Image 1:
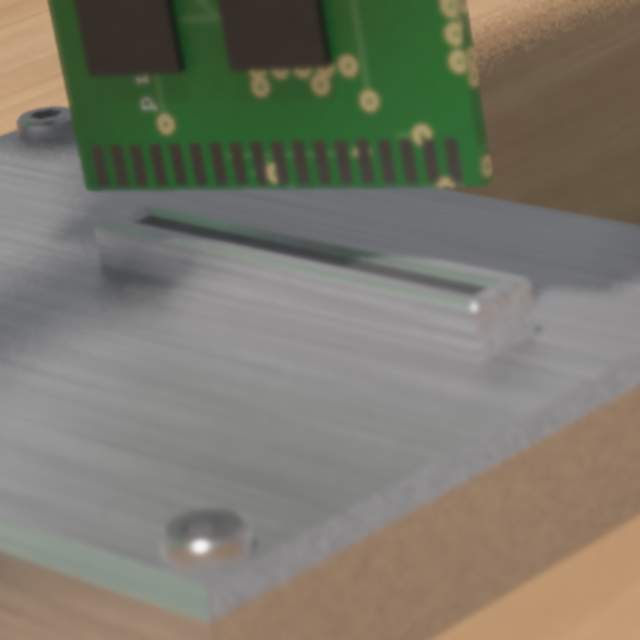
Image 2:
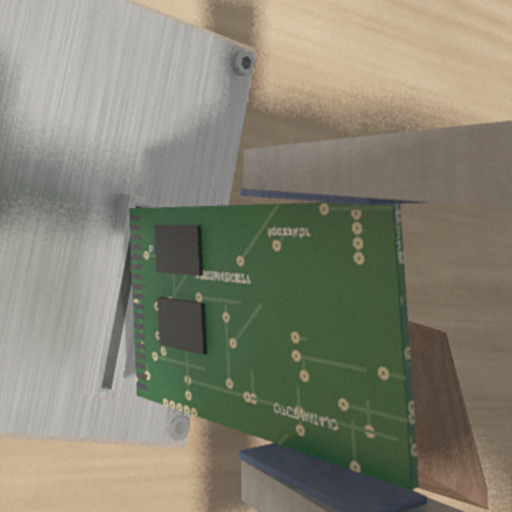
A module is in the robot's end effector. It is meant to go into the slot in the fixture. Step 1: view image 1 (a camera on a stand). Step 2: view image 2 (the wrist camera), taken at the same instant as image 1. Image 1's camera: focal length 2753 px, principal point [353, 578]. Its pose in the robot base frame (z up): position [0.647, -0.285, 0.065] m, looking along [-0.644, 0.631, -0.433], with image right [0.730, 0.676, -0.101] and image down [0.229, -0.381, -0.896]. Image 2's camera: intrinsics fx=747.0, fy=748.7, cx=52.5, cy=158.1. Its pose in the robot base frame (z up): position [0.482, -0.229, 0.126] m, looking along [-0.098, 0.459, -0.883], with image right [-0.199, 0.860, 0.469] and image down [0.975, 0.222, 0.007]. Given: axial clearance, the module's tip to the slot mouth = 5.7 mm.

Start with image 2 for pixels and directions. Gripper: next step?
Tilt the module's back end 5° down in the image, pivoting on its tip. Twist it 13° clockwise, as seen from its back end. Move the module 0.0014 m away from the camera. Then guide it straight in.
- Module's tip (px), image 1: [281, 186]
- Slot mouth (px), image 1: [300, 247]
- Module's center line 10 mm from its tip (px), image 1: [259, 65]
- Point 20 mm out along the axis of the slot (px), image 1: [273, 7]
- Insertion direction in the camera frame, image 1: [0.10, 0.90, 0.43]
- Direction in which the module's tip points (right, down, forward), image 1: [0.16, 0.91, 0.38]
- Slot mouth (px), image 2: [125, 297]
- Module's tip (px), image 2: [135, 300]
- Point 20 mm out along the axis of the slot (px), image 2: [183, 315]
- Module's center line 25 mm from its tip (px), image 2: [216, 313]
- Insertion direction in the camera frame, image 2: [-0.47, -0.01, 0.88]
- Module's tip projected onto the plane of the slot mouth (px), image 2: [120, 296]
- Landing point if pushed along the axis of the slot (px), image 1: [289, 253]
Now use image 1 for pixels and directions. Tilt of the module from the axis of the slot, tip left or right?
Right
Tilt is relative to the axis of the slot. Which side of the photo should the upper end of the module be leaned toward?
The right.
